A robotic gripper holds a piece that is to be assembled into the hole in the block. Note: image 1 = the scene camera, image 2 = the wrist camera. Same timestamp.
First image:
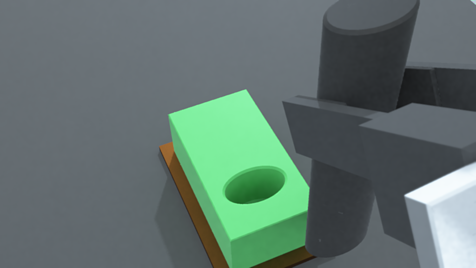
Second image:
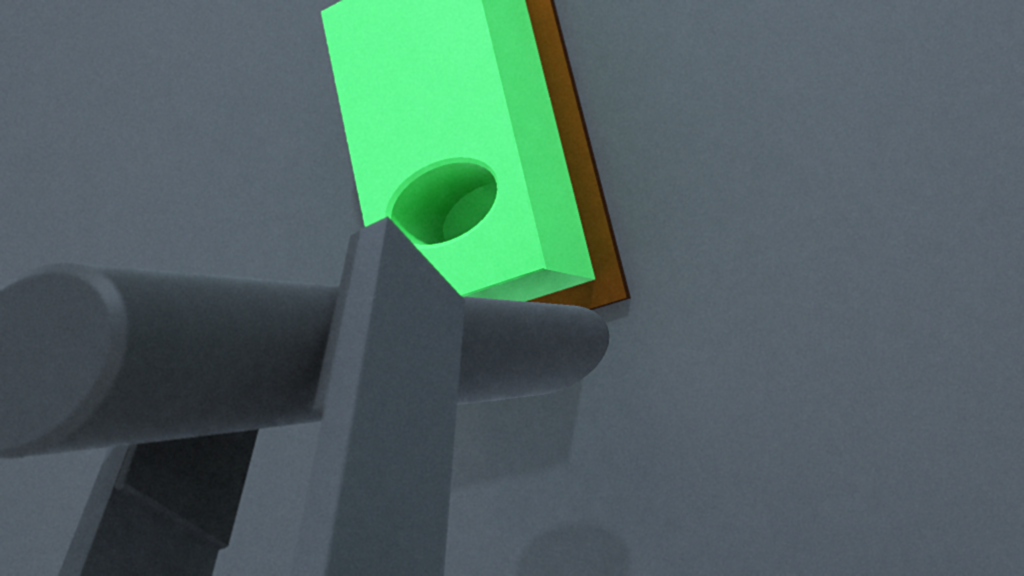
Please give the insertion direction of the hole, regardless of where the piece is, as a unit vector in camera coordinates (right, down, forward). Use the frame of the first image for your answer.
[0.03, 0.66, 0.75]

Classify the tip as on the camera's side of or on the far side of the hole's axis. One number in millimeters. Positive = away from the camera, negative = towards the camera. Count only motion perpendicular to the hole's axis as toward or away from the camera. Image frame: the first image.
-24.5

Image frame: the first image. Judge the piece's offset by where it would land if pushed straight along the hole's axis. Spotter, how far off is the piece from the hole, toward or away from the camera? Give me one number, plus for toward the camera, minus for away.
+24.5 mm

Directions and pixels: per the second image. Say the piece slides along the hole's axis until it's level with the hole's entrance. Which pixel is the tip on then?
(553, 350)

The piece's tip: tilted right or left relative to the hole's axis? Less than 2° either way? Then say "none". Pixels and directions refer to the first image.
none

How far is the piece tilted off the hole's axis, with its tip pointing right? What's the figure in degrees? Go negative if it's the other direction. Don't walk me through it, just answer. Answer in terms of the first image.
1

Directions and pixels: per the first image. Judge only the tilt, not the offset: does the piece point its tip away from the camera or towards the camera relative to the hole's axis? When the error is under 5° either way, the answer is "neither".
neither

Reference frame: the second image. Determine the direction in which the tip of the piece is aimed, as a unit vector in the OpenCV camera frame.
[0.47, 0.05, 0.88]

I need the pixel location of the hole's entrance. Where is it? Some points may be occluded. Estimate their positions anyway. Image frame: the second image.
(440, 203)

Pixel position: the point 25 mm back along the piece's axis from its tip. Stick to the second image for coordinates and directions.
(491, 352)

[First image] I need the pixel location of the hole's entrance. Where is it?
(255, 184)

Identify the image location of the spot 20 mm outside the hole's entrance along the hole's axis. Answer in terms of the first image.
(254, 156)

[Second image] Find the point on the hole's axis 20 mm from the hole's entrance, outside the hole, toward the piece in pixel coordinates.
(390, 189)

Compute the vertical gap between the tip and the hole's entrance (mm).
1.9

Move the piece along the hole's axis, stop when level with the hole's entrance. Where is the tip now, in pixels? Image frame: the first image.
(335, 239)

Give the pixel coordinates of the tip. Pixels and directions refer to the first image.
(336, 236)

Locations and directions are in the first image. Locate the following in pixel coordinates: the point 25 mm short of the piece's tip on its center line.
(341, 202)

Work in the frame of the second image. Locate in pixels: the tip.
(549, 350)

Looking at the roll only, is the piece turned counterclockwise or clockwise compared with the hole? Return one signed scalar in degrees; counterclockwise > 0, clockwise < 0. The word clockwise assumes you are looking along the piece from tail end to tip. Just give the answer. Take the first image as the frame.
4

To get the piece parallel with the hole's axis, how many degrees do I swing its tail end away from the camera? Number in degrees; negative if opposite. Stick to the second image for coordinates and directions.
-1

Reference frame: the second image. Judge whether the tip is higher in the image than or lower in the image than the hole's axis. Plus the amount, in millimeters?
27.8 mm lower
